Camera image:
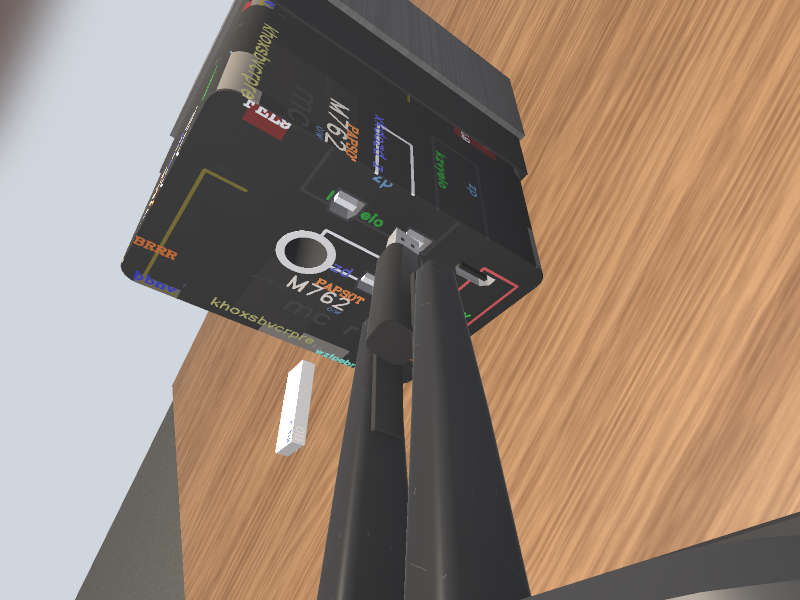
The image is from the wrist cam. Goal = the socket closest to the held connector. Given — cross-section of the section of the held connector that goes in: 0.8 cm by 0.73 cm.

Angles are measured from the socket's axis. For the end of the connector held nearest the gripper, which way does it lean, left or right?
left

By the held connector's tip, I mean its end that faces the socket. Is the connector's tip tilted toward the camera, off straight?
No.

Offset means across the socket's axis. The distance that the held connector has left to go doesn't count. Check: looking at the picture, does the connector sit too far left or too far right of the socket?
Too far left

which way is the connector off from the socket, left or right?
left

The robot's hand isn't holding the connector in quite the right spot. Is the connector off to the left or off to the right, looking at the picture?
It's off to the left.

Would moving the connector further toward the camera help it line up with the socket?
No

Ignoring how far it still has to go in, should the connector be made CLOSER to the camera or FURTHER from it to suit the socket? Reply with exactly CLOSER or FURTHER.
FURTHER
